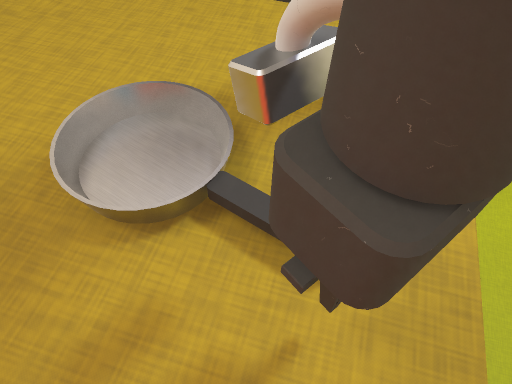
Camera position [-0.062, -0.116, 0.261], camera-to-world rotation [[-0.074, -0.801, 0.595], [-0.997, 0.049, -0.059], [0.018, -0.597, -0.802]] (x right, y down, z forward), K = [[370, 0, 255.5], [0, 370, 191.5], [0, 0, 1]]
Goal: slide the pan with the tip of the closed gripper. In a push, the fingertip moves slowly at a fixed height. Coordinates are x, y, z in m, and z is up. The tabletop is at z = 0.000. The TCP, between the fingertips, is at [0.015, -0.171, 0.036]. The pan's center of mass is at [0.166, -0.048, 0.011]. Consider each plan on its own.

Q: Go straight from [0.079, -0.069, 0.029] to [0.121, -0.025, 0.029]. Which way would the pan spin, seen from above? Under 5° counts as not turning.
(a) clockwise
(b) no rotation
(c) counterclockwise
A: a

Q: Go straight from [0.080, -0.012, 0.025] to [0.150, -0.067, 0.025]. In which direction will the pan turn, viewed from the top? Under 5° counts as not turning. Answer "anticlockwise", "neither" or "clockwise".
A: anticlockwise

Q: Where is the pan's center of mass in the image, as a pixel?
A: [157, 158]

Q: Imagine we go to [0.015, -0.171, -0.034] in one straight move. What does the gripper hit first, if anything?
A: The table

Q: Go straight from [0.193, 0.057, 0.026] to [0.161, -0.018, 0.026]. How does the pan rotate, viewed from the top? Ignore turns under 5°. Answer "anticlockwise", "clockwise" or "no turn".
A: anticlockwise

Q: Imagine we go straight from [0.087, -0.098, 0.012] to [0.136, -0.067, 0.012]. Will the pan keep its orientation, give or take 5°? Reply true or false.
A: true

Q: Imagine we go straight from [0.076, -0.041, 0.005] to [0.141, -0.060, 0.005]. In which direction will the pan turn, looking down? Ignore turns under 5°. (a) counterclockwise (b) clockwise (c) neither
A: a

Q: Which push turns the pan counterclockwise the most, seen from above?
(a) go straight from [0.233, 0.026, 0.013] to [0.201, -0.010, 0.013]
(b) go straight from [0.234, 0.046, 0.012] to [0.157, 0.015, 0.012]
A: (b)

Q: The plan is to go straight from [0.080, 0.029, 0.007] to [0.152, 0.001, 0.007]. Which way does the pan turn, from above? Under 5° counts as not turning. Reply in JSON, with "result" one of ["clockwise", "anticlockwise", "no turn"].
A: {"result": "clockwise"}

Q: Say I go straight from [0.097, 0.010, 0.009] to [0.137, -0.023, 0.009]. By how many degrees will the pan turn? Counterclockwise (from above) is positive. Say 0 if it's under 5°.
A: 0

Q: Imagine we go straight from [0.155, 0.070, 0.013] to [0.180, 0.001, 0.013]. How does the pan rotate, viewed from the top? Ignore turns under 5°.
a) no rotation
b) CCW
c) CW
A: c

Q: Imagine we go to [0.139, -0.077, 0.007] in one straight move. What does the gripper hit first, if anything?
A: The pan

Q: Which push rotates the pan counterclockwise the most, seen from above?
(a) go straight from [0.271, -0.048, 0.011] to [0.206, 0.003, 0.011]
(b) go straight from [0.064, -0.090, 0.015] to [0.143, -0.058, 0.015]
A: (a)
